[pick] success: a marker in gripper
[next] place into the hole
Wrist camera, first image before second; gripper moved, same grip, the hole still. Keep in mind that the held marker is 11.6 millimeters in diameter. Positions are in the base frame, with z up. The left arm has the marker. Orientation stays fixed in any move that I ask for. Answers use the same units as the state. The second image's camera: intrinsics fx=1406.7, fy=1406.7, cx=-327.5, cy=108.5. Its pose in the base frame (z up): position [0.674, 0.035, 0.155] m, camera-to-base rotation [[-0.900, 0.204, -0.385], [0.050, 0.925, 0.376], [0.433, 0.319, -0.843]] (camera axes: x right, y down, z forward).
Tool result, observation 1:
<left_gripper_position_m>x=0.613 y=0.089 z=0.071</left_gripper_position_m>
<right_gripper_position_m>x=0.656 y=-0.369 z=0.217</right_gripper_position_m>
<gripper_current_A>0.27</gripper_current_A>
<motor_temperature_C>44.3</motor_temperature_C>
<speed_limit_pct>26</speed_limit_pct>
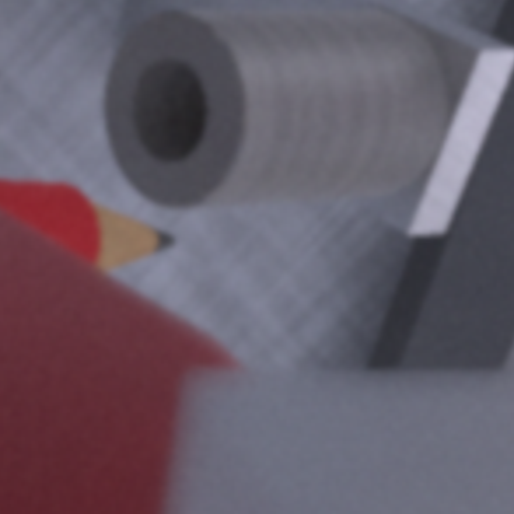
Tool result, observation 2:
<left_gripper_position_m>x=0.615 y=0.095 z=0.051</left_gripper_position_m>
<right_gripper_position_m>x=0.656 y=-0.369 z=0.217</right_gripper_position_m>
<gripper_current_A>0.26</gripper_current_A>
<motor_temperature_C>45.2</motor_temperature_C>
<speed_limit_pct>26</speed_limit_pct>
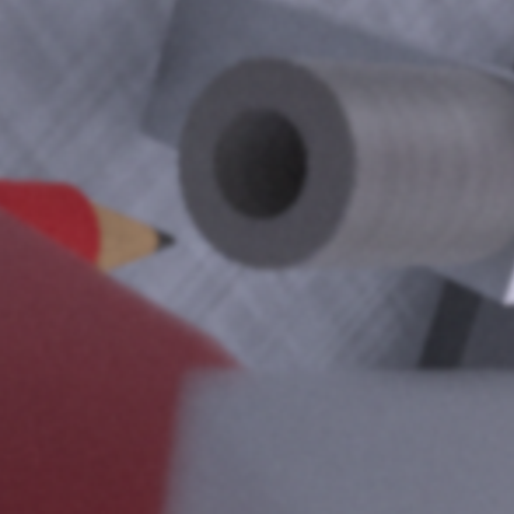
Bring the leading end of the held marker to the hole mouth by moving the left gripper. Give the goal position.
x=0.599 y=0.091 z=0.047

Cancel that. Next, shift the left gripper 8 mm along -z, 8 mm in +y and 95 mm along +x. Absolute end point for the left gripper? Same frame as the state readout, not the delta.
x=0.710 y=0.103 z=0.043

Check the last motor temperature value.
45.2 C
